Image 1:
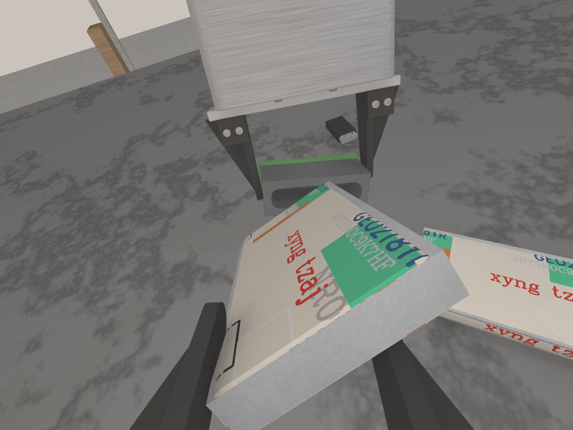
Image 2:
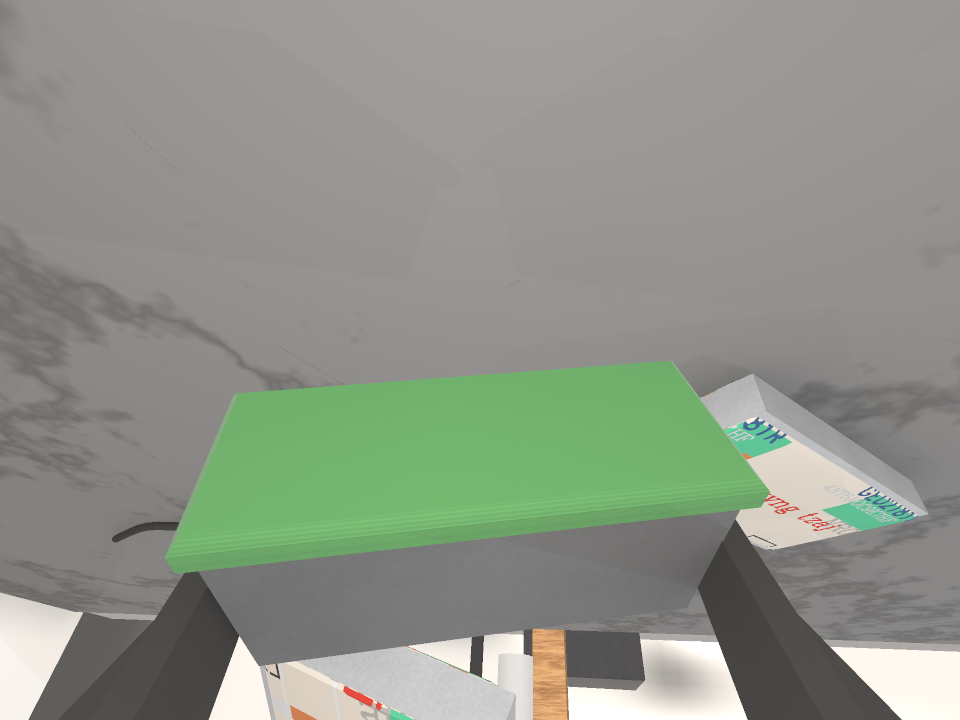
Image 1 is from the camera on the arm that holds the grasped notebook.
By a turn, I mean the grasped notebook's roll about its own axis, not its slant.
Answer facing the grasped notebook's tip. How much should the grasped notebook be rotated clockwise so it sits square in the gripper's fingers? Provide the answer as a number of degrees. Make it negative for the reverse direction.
-33.5

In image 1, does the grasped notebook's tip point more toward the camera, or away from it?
away

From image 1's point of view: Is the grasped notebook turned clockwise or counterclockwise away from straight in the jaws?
counterclockwise

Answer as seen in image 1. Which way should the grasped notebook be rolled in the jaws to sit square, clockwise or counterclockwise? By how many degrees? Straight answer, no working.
clockwise, 33.5 deg

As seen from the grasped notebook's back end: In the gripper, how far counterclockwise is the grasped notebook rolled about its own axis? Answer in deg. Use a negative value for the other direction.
33.5
